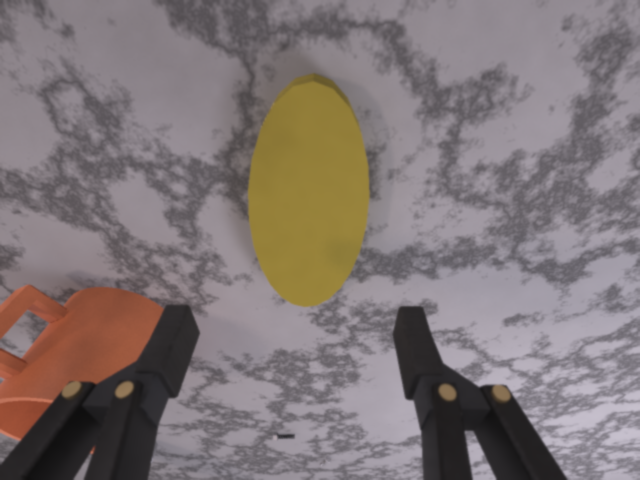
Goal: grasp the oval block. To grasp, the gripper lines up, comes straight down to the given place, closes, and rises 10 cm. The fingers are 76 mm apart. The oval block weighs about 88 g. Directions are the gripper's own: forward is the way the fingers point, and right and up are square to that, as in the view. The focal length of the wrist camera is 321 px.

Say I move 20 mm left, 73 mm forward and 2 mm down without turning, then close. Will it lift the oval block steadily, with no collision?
No.

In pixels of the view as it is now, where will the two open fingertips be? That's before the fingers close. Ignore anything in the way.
(202, 214) and (337, 215)

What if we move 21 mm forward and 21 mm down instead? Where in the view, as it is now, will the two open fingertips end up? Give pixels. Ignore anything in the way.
(219, 310) and (381, 311)

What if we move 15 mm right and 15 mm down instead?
(240, 342) and (426, 343)

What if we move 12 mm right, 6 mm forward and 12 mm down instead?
(235, 324) and (416, 326)

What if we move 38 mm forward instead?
(220, 254) and (381, 255)

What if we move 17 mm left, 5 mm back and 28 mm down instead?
(168, 368) and (347, 370)

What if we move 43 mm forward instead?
(223, 247) and (379, 248)

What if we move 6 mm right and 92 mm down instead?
(245, 421) and (381, 422)

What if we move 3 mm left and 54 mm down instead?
(216, 388) and (372, 389)
